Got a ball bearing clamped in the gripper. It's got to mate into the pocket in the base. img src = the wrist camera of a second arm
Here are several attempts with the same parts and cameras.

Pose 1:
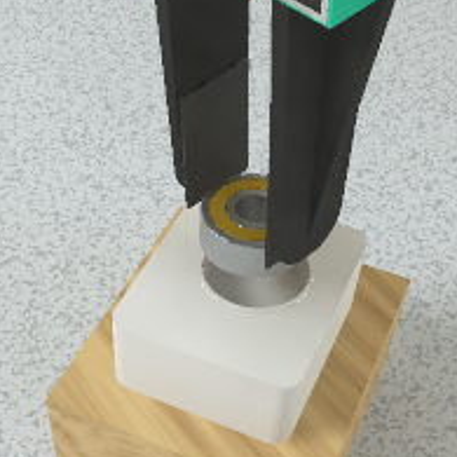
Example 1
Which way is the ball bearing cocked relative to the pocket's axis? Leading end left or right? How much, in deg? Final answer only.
0 degrees
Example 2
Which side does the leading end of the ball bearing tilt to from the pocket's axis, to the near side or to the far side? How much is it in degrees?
0 degrees
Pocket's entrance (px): [255, 267]
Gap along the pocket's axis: 7 mm

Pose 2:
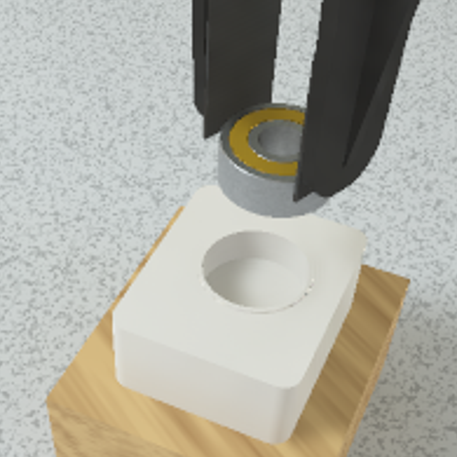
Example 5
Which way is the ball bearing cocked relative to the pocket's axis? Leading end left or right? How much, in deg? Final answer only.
Left, 1 degree
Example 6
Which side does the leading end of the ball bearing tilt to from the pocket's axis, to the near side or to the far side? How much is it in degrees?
Far side, 1 degree
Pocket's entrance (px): [255, 267]
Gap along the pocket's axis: 37 mm

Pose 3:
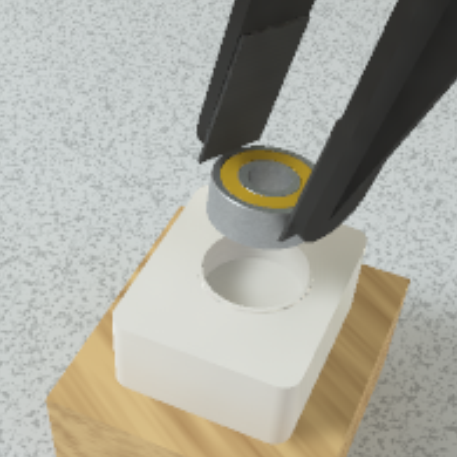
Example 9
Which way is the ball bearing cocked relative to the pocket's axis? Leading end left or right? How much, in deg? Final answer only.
Left, 4 degrees
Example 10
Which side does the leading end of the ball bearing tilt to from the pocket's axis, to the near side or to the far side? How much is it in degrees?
Near side, 5 degrees
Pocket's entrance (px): [255, 267]
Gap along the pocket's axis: 22 mm

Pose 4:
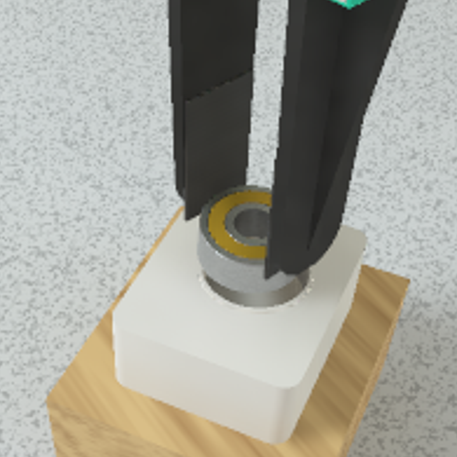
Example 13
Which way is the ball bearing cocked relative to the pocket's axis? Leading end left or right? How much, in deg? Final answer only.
Left, 2 degrees
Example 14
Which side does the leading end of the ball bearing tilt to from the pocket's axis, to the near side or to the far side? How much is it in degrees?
Far side, 3 degrees
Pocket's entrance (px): [255, 267]
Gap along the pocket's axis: 5 mm

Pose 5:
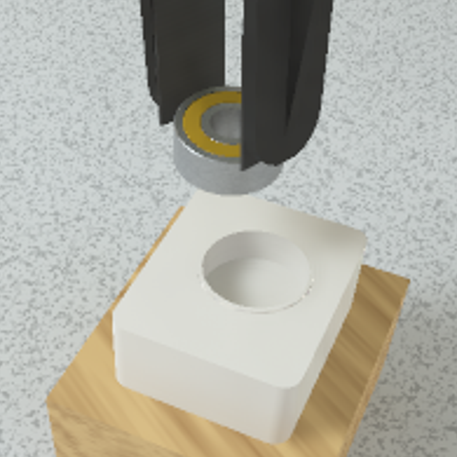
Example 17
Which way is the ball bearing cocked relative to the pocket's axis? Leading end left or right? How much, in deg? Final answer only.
Left, 2 degrees
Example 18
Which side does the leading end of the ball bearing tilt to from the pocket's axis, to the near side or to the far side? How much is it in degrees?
Far side, 4 degrees
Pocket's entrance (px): [255, 267]
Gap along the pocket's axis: 30 mm

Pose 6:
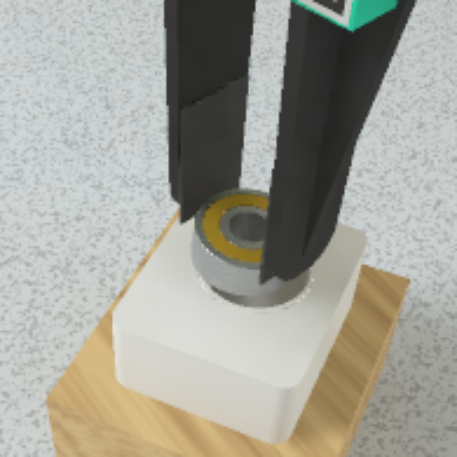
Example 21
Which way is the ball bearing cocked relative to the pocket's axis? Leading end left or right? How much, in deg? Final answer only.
Left, 4 degrees
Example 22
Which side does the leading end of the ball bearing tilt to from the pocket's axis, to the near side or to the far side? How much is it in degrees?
Far side, 3 degrees
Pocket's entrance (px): [255, 267]
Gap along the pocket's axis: 4 mm

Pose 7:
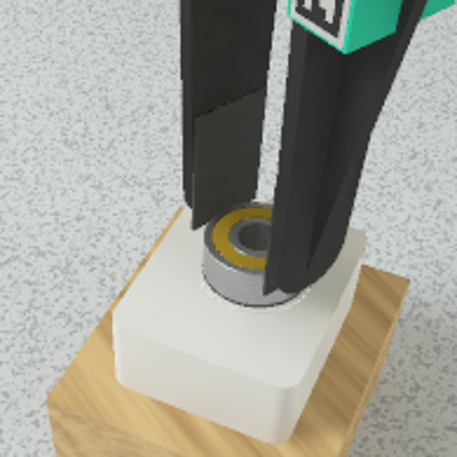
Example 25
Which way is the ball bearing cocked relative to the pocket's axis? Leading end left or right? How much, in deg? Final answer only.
Right, 1 degree
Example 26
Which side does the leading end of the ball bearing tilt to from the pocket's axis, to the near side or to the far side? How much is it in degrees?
Near side, 2 degrees
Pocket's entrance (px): [255, 267]
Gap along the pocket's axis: 1 mm

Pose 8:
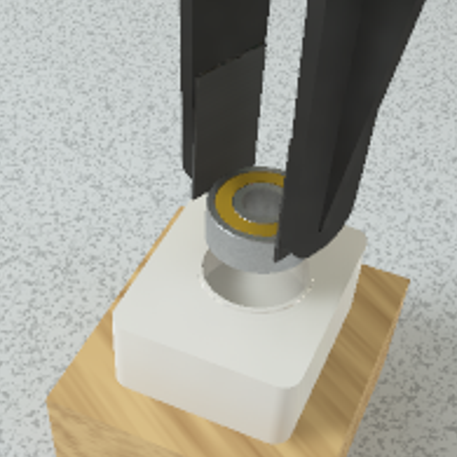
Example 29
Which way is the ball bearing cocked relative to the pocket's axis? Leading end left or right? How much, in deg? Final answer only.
0 degrees
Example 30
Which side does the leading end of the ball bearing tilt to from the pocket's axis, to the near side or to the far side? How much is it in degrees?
0 degrees
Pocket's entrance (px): [255, 267]
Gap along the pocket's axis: 14 mm
